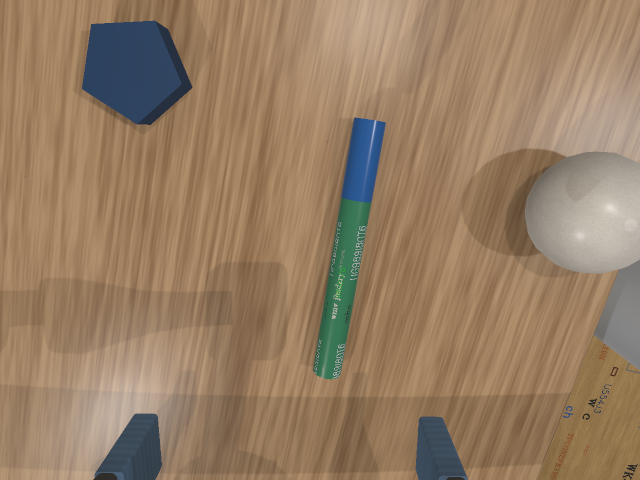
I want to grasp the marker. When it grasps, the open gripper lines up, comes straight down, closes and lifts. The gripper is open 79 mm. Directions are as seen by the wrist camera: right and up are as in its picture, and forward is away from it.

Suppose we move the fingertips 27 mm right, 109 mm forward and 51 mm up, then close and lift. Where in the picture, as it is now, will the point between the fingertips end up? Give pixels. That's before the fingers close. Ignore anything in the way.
(351, 260)

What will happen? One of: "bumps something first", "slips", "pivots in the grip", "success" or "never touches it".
success

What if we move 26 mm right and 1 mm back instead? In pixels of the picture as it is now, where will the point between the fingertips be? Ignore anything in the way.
(374, 443)

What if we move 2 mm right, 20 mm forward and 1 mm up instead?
(298, 413)

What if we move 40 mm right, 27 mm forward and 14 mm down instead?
(403, 448)
